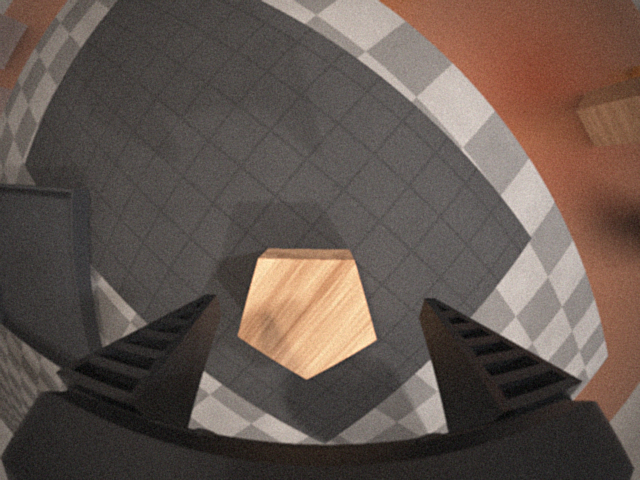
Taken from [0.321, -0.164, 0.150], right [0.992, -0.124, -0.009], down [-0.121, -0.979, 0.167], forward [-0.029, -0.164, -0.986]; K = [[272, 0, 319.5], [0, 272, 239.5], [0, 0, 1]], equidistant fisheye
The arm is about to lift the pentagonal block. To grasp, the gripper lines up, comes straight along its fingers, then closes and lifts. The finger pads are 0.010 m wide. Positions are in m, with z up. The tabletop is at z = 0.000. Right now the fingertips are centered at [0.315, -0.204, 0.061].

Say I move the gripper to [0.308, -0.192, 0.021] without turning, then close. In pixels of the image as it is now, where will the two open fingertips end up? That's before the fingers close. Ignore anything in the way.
[229, 252] and [379, 255]

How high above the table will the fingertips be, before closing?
0.021 m

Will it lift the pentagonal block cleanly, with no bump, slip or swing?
Yes

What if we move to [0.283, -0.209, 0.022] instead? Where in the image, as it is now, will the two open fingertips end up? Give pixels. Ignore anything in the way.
[193, 288] and [333, 295]

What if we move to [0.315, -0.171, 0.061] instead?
[201, 217] and [418, 220]

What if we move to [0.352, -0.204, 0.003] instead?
[320, 258] and [447, 259]

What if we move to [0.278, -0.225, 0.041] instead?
[178, 331] and [329, 342]
